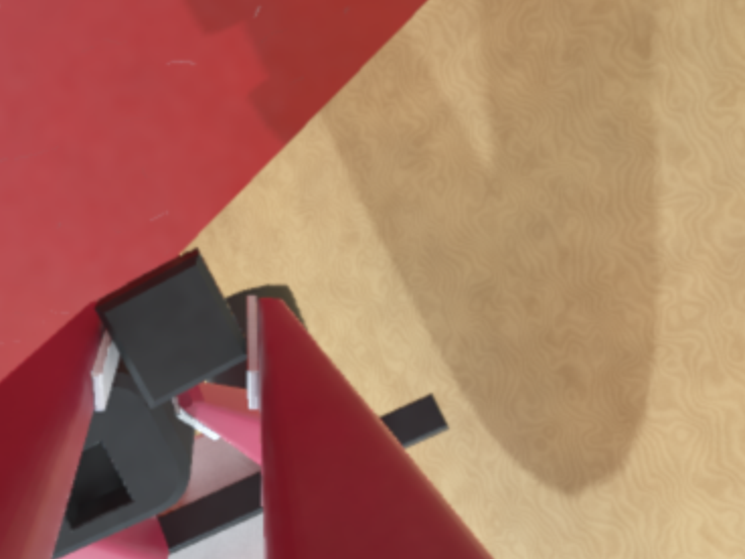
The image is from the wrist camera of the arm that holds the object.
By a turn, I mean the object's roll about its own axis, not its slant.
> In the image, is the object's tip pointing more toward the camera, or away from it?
away
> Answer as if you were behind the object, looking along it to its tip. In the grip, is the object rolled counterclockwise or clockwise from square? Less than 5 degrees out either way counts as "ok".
counterclockwise
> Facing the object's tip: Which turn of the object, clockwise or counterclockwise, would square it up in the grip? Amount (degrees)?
counterclockwise, 27 degrees
